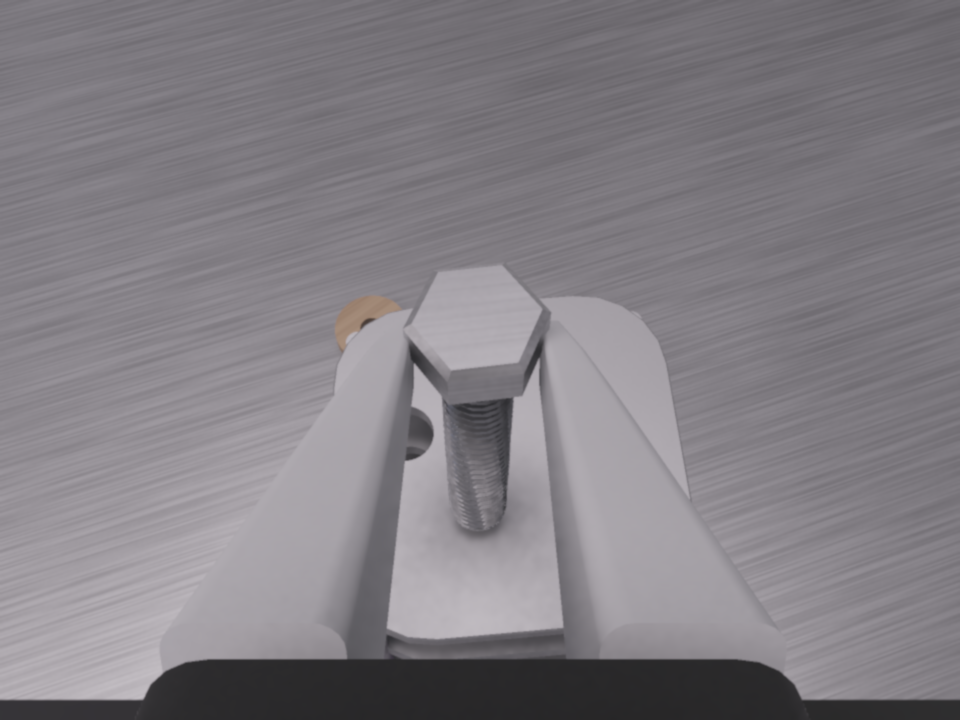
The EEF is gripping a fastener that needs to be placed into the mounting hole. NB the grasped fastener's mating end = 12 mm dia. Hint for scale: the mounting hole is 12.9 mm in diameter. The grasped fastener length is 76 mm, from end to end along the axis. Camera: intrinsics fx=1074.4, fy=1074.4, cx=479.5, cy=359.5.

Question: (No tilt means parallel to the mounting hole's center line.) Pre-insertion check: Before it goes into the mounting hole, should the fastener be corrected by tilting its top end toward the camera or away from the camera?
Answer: Its top end should be tilted 3° toward the camera.

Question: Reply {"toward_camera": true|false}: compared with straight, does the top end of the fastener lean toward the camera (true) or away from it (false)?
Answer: {"toward_camera": false}

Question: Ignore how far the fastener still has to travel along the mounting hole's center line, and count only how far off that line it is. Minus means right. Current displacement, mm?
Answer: -14 mm

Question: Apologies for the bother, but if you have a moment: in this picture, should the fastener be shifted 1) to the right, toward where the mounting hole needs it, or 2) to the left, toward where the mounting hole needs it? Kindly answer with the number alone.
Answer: 2

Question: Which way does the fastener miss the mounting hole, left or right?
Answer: right

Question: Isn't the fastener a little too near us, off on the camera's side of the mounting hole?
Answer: Yes

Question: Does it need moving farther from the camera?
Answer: Yes.
